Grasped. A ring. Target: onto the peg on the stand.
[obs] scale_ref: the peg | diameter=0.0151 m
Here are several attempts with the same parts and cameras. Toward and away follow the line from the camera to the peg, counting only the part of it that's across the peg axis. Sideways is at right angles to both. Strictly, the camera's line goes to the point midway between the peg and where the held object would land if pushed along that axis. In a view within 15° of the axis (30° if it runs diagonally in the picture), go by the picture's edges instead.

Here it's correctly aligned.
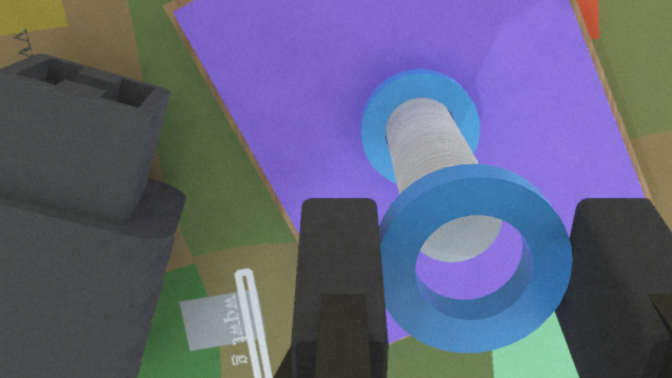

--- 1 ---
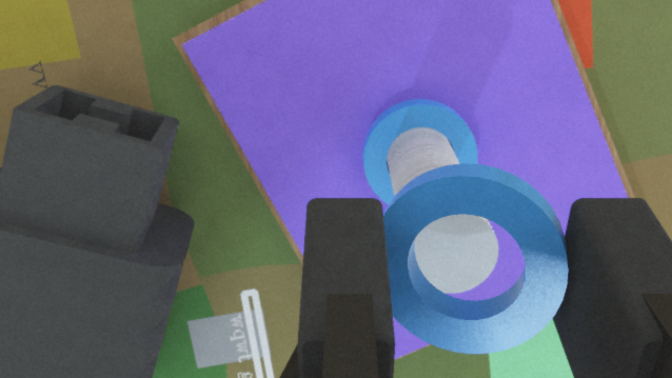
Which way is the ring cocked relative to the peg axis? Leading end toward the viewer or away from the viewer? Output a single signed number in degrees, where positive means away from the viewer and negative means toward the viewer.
6

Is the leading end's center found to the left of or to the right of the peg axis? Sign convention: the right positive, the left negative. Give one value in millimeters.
2

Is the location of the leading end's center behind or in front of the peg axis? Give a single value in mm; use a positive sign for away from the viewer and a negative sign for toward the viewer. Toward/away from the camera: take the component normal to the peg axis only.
-7

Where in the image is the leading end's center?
(469, 251)

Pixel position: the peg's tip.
(452, 252)

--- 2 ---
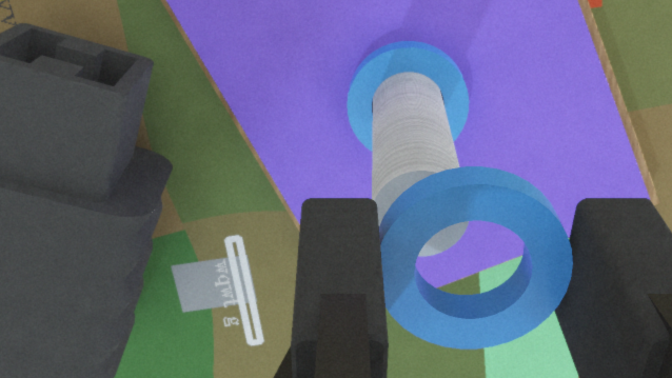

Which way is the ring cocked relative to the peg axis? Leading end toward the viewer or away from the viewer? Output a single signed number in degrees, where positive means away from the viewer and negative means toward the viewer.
0

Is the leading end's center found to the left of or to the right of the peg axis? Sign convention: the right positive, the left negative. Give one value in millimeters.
6

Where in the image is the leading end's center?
(467, 249)

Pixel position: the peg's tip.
(420, 214)

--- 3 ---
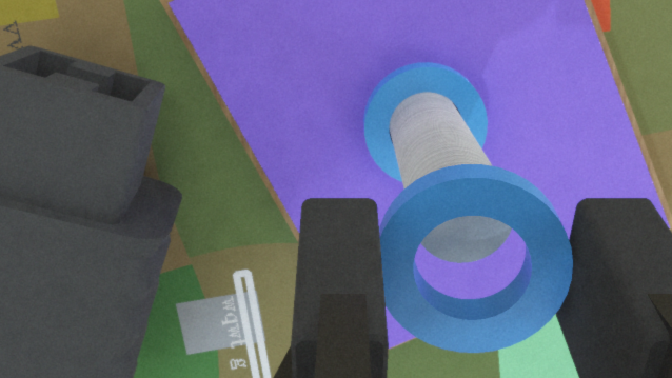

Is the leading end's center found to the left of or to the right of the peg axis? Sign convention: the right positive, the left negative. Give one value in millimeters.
-1

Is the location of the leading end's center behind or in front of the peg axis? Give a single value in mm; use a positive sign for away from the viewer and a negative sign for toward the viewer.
2

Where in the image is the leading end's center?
(469, 250)

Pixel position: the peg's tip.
(463, 217)

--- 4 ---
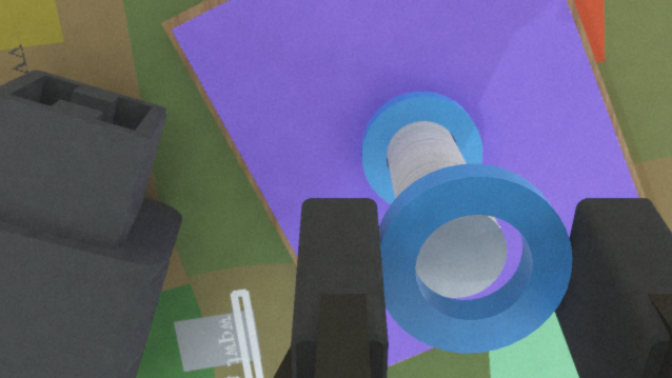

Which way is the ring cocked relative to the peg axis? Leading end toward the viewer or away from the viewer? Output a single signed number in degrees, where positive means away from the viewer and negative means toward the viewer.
1

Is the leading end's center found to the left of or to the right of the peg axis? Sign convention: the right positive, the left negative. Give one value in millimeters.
1

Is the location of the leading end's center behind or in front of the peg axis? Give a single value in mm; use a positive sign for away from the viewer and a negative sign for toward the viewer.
-4

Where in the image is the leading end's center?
(466, 250)

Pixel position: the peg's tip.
(457, 254)

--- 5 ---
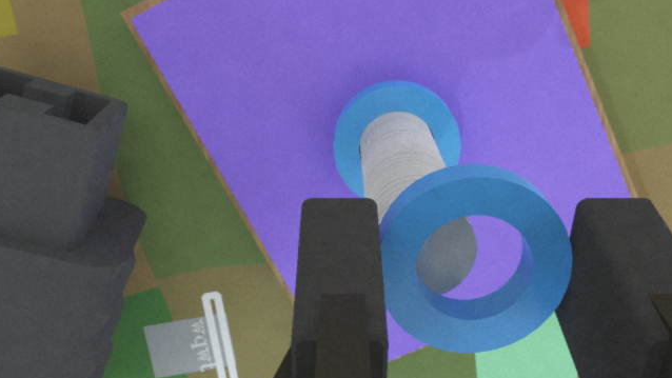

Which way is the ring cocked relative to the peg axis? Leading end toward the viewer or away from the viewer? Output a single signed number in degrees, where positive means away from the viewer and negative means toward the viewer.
0

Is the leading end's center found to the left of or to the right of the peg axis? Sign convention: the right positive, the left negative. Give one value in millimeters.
6

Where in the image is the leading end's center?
(466, 250)

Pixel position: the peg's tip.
(423, 250)

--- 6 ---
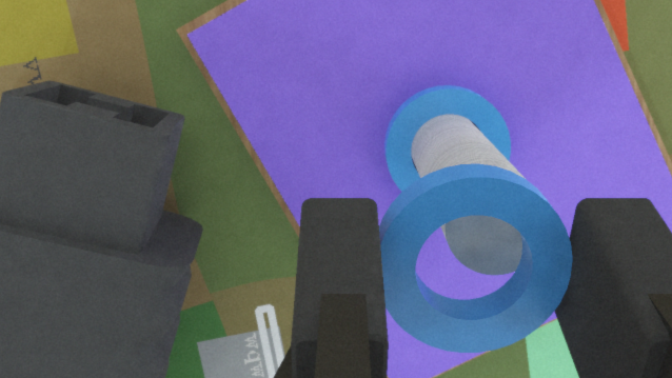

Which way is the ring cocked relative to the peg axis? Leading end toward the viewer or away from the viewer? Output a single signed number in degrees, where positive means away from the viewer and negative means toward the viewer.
-4

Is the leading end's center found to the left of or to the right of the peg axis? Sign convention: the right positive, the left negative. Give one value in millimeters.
-5

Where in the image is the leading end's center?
(466, 250)

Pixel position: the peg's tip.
(497, 226)

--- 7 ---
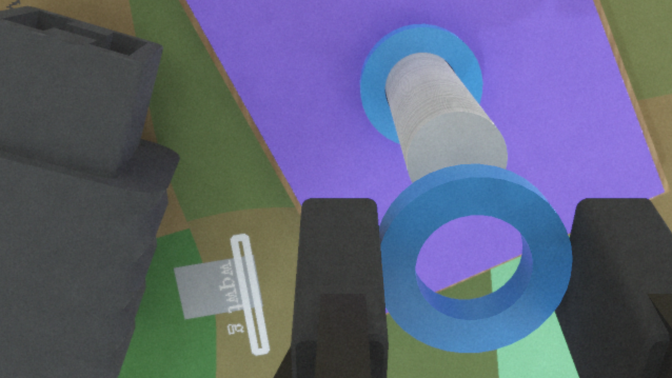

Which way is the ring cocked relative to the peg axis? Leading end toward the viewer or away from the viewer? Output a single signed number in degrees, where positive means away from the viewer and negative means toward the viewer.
0

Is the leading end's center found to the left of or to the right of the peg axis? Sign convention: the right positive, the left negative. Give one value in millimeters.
-4

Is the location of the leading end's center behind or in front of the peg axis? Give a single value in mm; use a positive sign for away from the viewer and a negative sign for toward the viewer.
9

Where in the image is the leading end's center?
(466, 250)

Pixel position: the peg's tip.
(457, 160)
